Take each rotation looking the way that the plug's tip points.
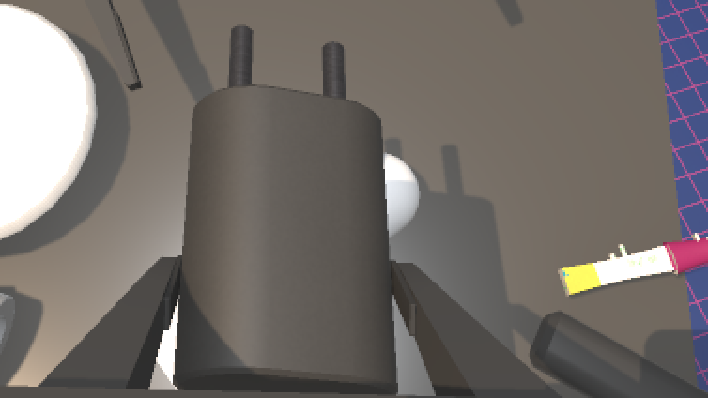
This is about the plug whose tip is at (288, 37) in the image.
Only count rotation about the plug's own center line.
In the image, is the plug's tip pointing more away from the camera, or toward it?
away
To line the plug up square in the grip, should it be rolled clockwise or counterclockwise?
counterclockwise
